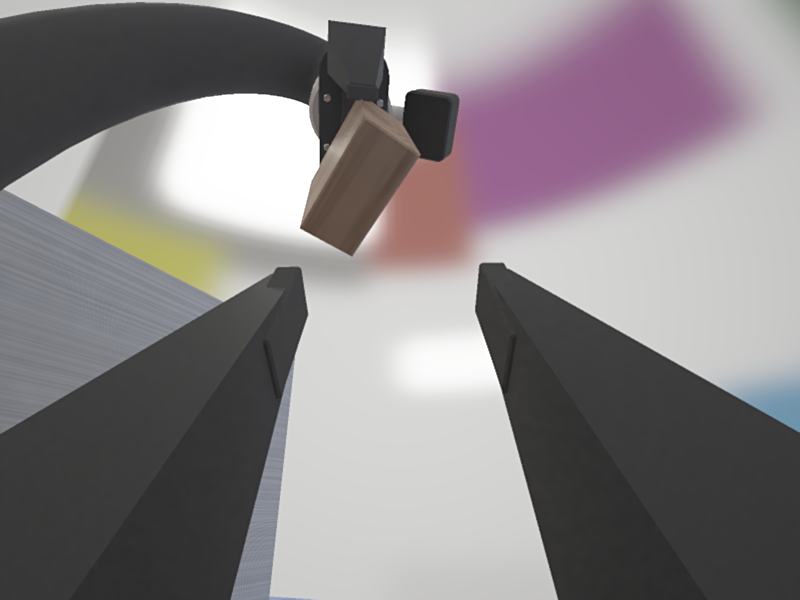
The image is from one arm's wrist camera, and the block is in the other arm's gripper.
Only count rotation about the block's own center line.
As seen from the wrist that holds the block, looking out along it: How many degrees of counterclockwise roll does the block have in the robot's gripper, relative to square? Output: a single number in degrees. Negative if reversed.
28
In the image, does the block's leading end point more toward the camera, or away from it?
Toward
